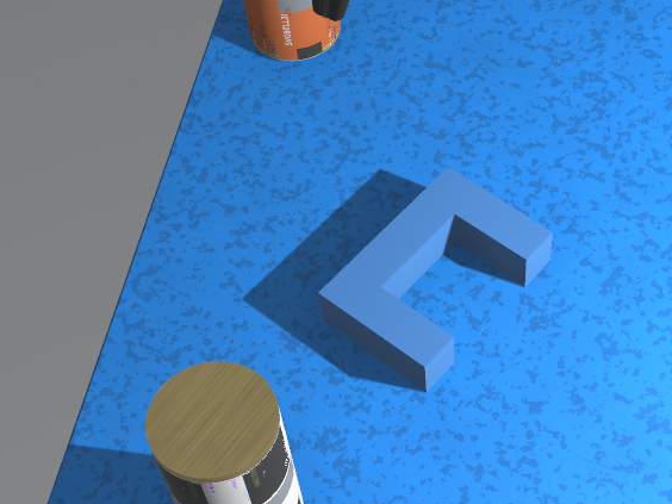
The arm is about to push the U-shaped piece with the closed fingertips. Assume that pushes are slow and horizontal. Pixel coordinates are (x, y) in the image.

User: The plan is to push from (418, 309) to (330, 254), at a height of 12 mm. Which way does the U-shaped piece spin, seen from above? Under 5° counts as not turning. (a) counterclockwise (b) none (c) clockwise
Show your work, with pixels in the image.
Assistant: In the image, it goes mostly left.
The center of mass is at (427, 269).
The push's line passes below the center of mass.
Pushing left, below the center of mass, turns it clockwise.
Answer: c
